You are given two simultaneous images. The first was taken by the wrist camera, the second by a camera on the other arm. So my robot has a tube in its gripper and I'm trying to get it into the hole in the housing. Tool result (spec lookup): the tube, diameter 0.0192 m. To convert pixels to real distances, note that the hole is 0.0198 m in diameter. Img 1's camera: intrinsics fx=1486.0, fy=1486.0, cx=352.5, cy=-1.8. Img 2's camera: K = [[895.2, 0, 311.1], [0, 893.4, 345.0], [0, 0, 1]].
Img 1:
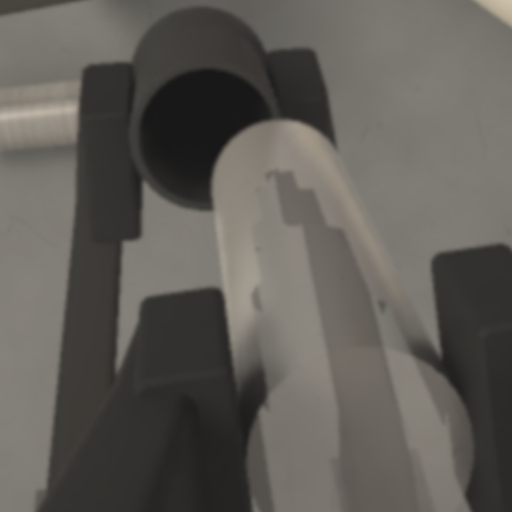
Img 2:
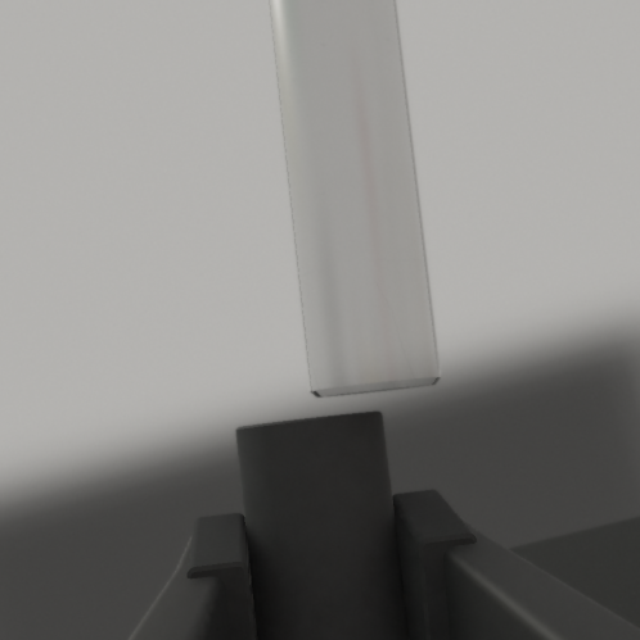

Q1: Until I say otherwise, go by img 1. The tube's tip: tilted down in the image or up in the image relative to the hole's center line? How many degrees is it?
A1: 1° up
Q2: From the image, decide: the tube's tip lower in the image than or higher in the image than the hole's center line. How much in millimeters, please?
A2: 6.7 mm lower
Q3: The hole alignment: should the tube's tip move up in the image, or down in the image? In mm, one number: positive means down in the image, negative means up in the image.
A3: -6.7
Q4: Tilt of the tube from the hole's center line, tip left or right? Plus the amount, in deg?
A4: 0°
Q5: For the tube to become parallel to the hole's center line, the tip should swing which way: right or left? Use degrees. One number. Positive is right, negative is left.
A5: 0
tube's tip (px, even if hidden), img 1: x=278, y=183
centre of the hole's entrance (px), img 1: x=207, y=135
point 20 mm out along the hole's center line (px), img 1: x=210, y=165
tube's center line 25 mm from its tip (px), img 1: x=293, y=232
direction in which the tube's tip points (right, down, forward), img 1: [-0.12, -0.13, 0.98]
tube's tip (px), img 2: x=375, y=391
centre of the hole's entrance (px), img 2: x=308, y=419
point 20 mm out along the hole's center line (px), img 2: x=294, y=290
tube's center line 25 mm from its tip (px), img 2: x=356, y=222
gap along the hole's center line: 2.8 mm
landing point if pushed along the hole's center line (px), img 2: x=378, y=410
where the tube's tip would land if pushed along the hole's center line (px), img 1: x=277, y=179
